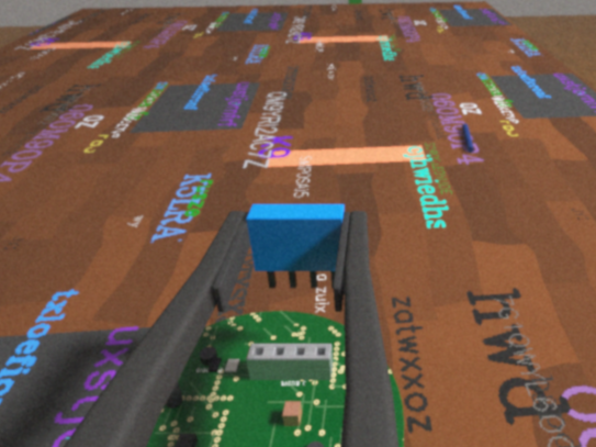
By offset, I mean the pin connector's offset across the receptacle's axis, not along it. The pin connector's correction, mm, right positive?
-8.3 mm

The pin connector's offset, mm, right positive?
8.3 mm

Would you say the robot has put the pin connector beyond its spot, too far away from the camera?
Yes

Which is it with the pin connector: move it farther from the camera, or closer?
Move it closer to the camera, 10.5 mm.

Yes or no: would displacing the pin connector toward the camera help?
Yes
